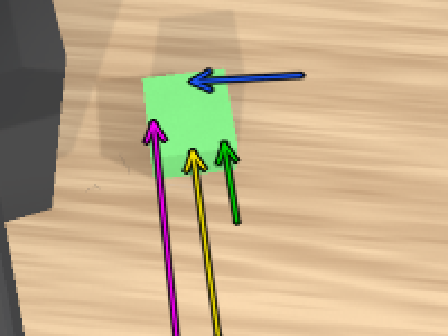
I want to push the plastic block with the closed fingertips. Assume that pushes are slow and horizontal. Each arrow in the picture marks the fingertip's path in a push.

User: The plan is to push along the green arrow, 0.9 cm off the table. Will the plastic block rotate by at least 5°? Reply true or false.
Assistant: true
